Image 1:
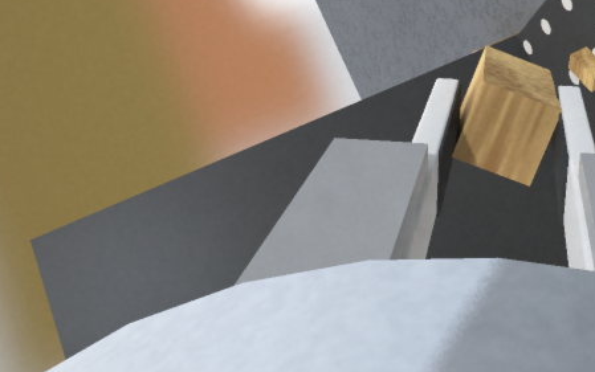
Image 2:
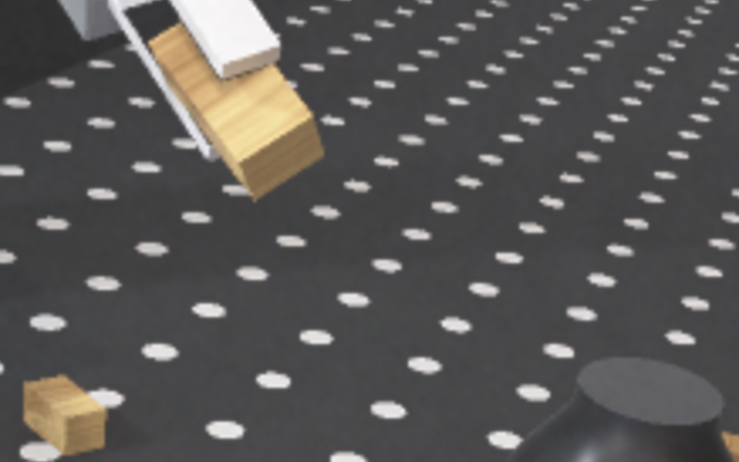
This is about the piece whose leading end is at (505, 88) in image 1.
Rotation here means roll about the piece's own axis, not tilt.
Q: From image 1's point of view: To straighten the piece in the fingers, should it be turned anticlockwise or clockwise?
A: Anticlockwise
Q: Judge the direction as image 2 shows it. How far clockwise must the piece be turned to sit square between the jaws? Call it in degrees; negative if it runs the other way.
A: 19
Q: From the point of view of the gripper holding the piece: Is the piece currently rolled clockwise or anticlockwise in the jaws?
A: Clockwise
